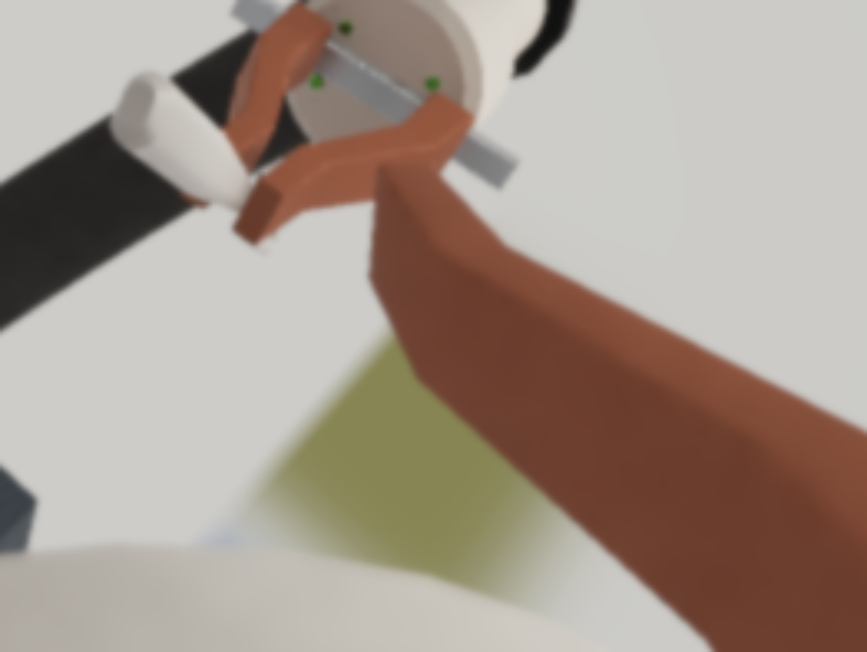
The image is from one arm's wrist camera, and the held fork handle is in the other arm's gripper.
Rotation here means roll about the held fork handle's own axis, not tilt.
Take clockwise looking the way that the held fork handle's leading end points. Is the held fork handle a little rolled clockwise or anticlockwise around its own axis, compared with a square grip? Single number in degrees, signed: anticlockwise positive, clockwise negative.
-13
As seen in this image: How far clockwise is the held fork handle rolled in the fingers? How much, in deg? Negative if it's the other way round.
-13
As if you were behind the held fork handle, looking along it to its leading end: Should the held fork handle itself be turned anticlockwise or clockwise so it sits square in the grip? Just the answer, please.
anticlockwise
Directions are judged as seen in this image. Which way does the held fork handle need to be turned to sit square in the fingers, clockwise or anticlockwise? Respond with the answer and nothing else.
clockwise
